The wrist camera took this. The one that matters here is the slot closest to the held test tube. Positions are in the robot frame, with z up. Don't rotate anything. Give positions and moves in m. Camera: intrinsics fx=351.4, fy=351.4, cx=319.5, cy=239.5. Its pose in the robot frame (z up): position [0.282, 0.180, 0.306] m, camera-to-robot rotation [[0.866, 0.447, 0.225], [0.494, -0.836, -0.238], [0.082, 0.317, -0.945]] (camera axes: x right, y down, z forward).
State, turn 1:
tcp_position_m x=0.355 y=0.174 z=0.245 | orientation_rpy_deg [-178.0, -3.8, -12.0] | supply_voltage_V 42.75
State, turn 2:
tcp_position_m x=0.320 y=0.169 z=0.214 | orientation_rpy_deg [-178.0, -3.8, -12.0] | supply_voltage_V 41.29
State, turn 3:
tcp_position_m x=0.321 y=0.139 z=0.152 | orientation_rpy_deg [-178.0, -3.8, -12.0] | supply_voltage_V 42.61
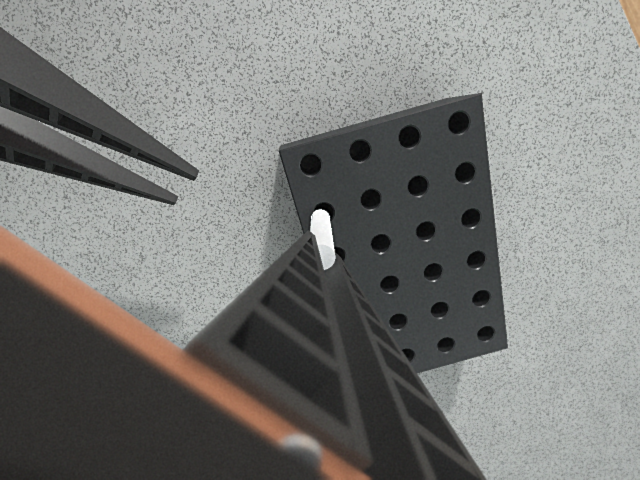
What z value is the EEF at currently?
0.152
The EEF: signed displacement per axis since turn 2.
x=0.001 y=-0.030 z=-0.062
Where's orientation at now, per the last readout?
[-178.0, -3.8, -12.0]
